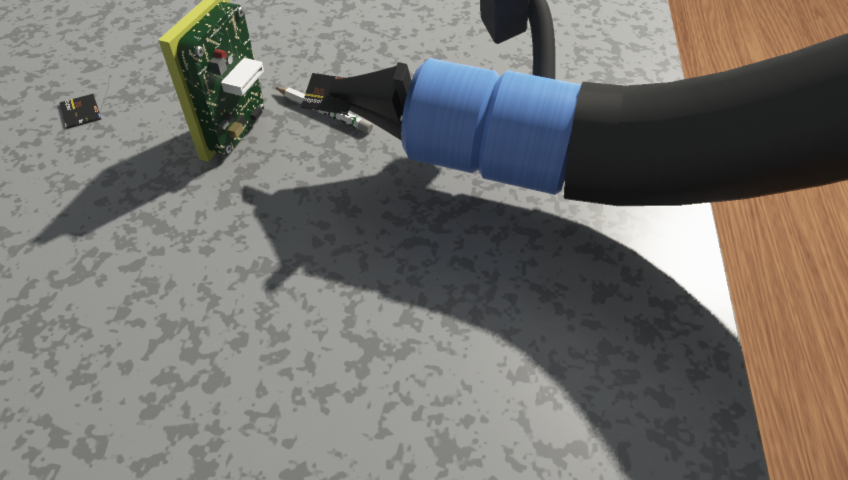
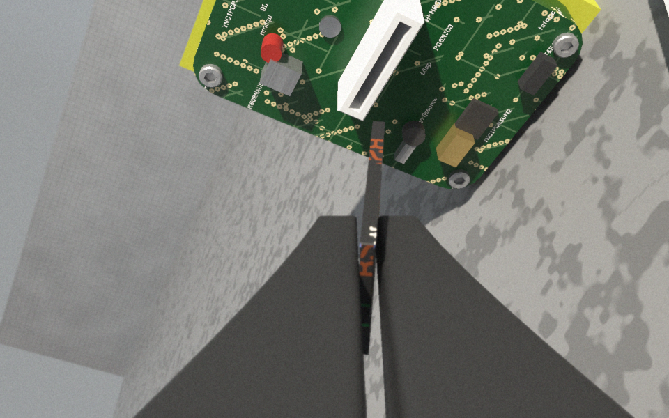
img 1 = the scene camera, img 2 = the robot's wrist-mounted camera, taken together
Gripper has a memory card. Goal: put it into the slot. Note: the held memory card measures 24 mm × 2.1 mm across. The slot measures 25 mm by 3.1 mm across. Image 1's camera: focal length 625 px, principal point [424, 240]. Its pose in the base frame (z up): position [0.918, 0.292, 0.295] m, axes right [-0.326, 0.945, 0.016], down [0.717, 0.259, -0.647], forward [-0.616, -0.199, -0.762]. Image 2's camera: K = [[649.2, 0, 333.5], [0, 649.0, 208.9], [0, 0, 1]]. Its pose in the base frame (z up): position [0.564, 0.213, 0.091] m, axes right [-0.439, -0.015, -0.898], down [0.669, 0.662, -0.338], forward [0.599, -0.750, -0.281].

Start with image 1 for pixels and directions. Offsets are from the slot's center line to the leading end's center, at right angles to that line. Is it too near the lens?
Yes
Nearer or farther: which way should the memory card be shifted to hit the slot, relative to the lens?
Farther
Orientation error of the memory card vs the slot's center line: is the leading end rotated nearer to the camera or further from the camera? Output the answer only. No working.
further
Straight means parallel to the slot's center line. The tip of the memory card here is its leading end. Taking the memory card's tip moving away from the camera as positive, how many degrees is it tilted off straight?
4°
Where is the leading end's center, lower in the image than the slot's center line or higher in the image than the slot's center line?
higher
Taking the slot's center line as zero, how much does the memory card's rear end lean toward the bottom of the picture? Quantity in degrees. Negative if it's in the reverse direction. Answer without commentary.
-4
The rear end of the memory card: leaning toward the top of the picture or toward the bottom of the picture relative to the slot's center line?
up
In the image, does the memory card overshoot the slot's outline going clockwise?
No.
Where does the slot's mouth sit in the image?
[252, 78]
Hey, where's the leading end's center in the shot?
[306, 90]
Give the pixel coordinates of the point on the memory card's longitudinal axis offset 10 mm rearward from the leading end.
[321, 92]
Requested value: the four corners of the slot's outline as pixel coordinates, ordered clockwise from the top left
[261, 66], [262, 70], [243, 91], [242, 87]
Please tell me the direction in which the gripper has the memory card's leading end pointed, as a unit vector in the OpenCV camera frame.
[-0.94, -0.20, 0.27]
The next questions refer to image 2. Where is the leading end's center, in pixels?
[375, 176]
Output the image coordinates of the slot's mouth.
[378, 69]
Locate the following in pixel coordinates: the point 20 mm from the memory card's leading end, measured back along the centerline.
[369, 249]
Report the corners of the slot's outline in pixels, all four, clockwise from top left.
[399, 21], [412, 27], [359, 112], [348, 108]
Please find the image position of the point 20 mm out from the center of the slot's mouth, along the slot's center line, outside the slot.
[382, 117]
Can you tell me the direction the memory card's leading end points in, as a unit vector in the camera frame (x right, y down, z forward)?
[0.10, -0.63, 0.77]
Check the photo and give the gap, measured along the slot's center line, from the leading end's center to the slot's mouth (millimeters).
39.7 mm
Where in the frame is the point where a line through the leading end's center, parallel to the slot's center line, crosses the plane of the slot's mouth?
[370, 69]
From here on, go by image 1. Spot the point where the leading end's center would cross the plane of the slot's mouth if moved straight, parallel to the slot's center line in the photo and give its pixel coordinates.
[251, 77]
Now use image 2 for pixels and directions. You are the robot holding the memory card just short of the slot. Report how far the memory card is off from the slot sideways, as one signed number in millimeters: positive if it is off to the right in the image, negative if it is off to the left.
-2.0 mm
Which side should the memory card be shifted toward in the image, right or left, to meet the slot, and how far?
Right, 2.0 mm
